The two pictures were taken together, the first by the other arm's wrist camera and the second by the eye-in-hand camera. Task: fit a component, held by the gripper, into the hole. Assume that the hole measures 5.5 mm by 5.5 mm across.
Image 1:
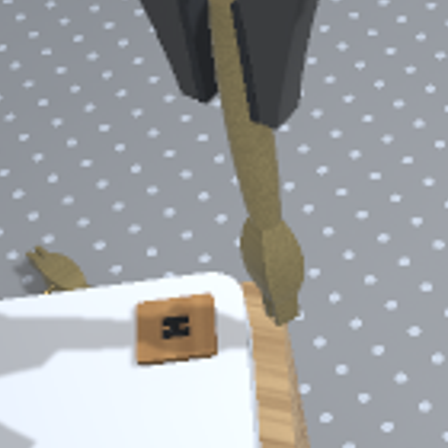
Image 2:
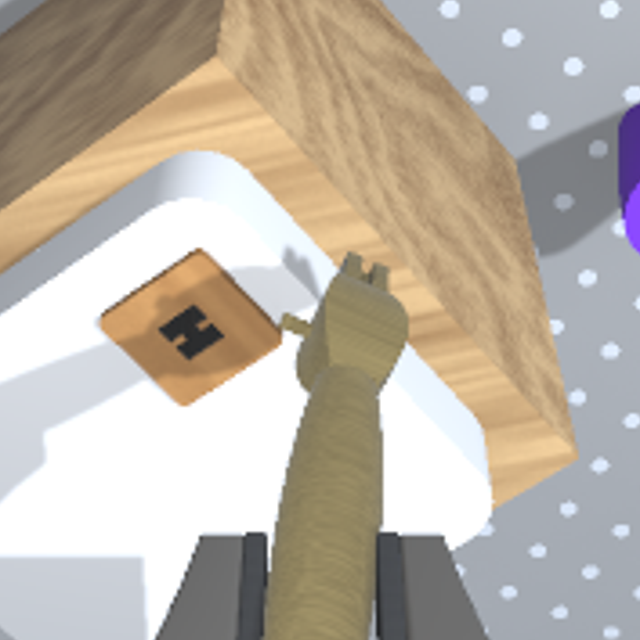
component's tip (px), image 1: [282, 315]
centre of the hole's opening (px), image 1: [175, 326]
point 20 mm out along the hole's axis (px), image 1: [155, 259]
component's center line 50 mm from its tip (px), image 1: [244, 101]
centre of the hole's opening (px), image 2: [191, 332]
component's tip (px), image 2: [360, 276]
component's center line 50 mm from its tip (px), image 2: [325, 552]
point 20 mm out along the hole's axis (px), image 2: [175, 440]
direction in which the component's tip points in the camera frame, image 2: [0.08, -0.31, 0.95]
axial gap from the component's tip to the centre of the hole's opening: 4 mm
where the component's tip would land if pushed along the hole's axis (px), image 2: [359, 258]
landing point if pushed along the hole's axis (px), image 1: [285, 327]
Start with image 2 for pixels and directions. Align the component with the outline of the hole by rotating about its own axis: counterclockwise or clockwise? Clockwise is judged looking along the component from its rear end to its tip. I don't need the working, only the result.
clockwise
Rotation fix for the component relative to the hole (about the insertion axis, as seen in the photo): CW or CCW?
CW
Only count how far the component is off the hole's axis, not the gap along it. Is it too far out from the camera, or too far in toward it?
Too far in toward the camera, 12 mm.
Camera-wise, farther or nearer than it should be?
Nearer
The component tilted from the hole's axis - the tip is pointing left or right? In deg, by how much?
right, 5°
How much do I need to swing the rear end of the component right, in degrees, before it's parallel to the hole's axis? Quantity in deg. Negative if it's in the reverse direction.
5
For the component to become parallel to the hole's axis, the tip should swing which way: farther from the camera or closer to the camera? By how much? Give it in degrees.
closer, 5°
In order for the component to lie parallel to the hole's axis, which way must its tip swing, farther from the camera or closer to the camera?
closer
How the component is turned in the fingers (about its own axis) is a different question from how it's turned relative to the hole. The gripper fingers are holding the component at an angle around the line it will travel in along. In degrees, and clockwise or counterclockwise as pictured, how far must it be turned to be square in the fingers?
23 degrees, counterclockwise
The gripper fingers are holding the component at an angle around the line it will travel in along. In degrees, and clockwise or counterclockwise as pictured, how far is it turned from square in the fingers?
23 degrees, clockwise
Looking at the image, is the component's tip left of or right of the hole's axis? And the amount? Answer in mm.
right, 19 mm
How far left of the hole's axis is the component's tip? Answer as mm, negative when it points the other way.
-19
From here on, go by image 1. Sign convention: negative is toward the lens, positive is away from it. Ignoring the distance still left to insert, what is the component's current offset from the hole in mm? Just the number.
-7
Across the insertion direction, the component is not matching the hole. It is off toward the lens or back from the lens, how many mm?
Toward the lens, 7 mm.
